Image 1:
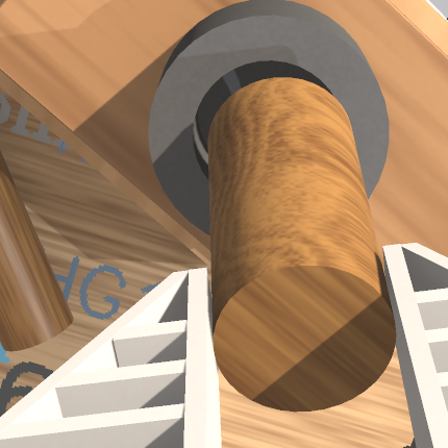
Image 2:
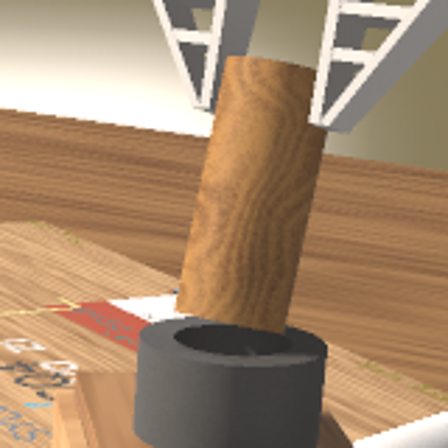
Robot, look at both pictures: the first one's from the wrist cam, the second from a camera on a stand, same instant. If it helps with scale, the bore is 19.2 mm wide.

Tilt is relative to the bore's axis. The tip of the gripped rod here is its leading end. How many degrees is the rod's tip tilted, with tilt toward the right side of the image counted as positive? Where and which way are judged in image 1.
-2°
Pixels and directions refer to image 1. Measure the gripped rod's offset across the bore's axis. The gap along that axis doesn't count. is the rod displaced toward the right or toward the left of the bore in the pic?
toward the right
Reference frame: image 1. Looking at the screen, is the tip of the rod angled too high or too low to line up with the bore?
Too high
